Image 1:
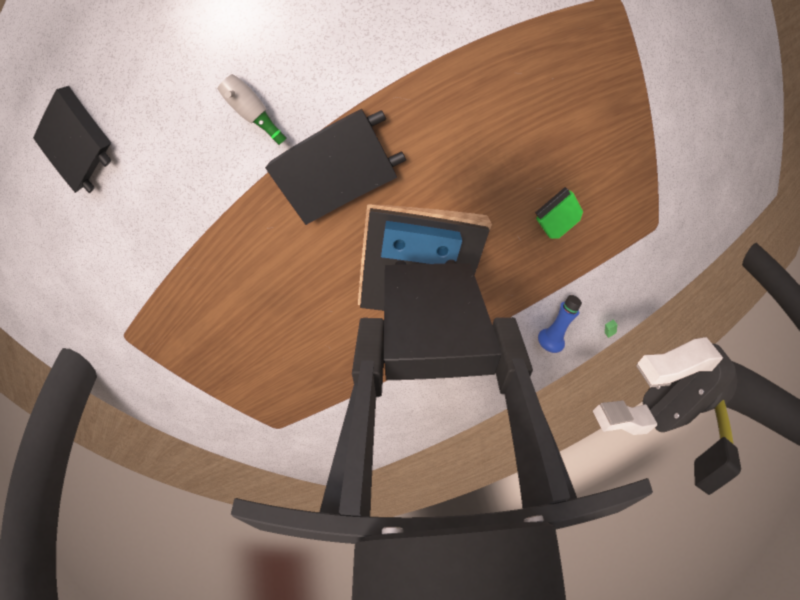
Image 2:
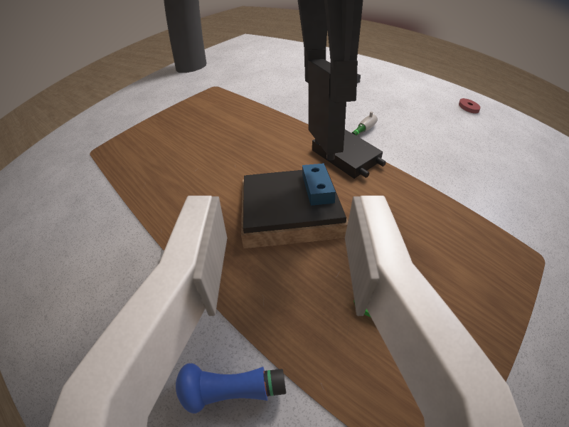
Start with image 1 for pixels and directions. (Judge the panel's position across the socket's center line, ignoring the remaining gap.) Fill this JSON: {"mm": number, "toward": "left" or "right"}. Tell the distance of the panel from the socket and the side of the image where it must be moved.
{"mm": 2, "toward": "left"}

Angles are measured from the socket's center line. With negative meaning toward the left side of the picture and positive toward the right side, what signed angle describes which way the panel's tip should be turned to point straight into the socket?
+3°

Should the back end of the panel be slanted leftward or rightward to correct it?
It should be slanted leftward.

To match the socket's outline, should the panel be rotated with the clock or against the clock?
with

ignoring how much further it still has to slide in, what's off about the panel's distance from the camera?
it's too close
